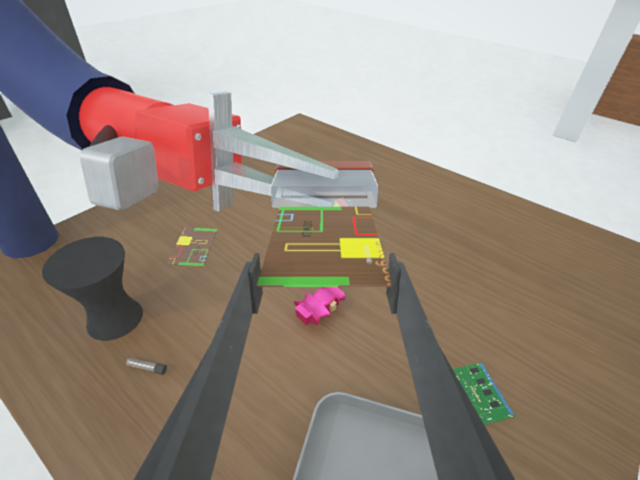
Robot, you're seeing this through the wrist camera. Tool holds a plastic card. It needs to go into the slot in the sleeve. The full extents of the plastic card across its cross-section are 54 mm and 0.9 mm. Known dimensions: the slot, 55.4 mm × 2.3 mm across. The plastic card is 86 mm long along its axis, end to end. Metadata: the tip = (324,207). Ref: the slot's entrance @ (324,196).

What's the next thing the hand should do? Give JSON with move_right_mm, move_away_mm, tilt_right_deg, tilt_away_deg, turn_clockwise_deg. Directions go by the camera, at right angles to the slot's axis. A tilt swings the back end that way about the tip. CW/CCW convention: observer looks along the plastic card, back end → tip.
{"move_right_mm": 0.0, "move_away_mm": 0.0, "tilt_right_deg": 0, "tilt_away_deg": 0, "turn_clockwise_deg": 0}

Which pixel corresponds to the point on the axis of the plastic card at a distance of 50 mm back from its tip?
(324,245)

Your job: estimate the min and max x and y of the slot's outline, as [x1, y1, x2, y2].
[281, 195, 367, 198]

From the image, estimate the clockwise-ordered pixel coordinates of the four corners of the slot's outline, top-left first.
(281,195), (367,195), (367,198), (281,198)

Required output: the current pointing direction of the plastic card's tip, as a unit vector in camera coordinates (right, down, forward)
[0.00, -0.44, 0.90]

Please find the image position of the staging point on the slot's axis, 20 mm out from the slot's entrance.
(324,208)

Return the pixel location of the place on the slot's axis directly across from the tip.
(324,207)
